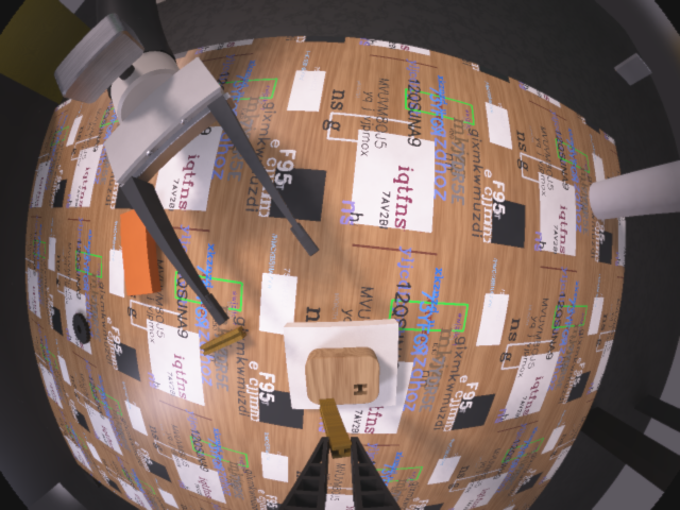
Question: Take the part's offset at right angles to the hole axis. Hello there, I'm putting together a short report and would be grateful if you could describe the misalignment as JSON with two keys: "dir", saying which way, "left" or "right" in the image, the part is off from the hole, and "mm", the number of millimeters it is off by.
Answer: {"dir": "left", "mm": 24.9}
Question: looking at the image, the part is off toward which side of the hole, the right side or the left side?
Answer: the left side
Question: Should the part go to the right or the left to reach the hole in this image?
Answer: The right
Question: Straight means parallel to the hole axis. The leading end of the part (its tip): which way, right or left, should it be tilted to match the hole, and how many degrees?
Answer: Right, 12°
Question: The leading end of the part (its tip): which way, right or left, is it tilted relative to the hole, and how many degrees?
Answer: Left, 12°
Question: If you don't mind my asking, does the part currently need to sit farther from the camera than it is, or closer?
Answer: farther
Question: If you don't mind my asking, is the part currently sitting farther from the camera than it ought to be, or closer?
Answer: closer
